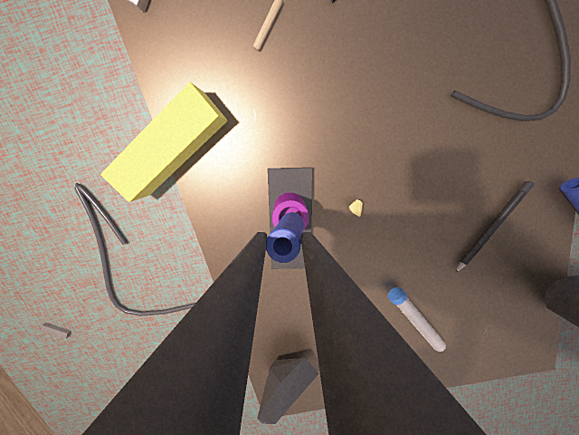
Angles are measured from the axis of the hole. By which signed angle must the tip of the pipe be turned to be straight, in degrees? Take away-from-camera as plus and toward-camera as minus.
-8°

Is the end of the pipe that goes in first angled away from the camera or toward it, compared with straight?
away

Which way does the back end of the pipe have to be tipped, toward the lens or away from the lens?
Away from the lens

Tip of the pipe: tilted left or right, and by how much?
Right by 6°

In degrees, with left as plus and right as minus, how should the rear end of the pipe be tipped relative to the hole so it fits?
-6°

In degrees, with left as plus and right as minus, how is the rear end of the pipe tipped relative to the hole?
+6°
